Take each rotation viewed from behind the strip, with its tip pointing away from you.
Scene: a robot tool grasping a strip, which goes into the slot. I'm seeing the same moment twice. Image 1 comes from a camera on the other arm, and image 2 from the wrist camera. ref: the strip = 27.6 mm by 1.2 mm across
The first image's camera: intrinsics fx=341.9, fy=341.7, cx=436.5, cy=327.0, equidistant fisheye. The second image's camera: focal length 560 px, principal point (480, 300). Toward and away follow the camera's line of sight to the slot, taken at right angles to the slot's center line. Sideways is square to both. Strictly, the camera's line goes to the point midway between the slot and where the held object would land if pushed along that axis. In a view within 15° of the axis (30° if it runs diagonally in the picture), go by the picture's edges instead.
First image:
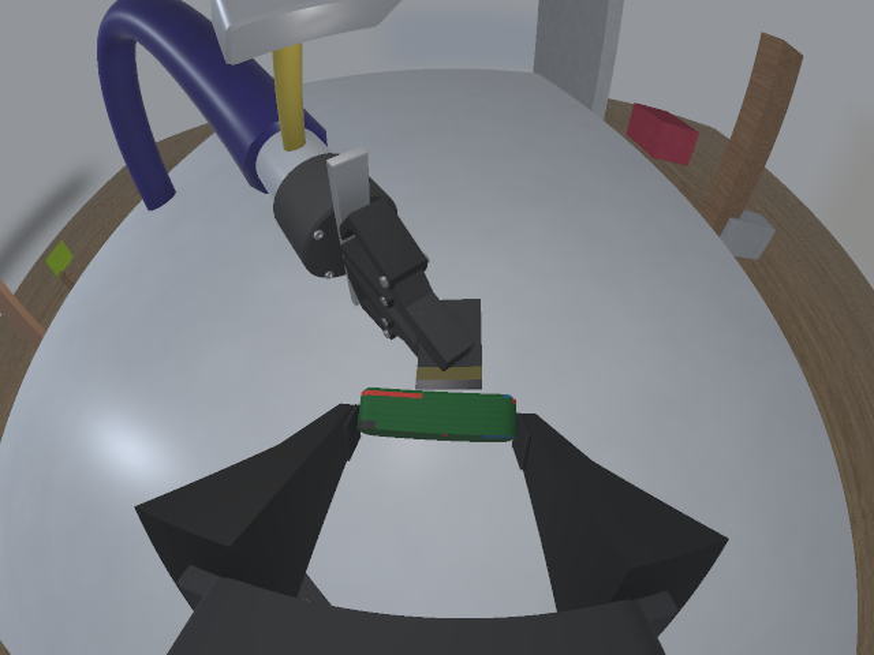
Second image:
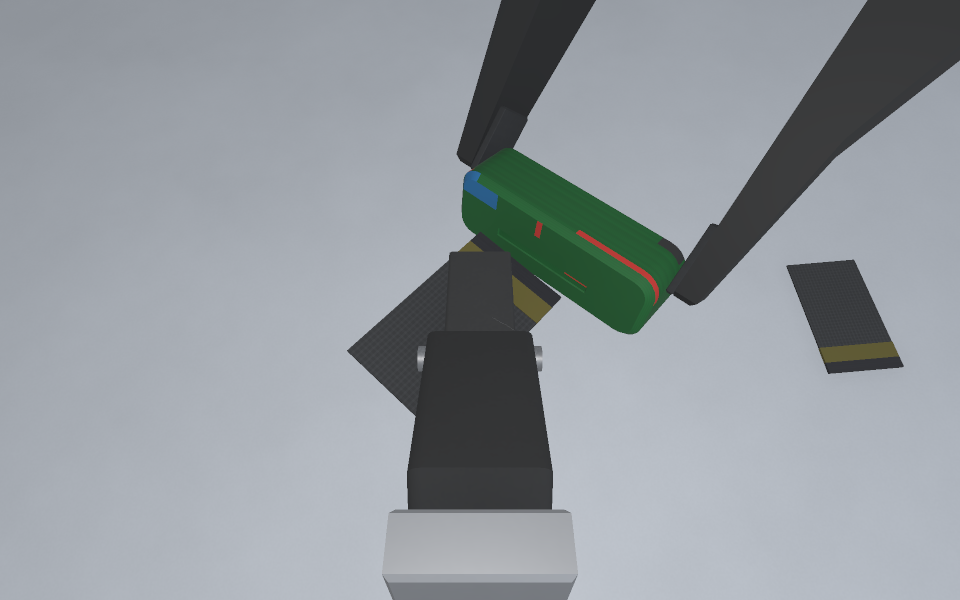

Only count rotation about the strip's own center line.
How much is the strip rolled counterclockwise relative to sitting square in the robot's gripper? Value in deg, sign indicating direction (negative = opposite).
-14.3
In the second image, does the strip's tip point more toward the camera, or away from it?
away
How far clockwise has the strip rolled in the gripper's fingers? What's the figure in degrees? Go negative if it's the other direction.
14.3
